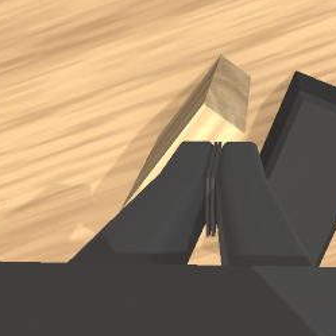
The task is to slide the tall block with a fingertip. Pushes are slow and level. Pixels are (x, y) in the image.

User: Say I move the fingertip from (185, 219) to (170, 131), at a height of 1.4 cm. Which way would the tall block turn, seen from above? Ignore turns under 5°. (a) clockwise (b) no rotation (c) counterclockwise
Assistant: a
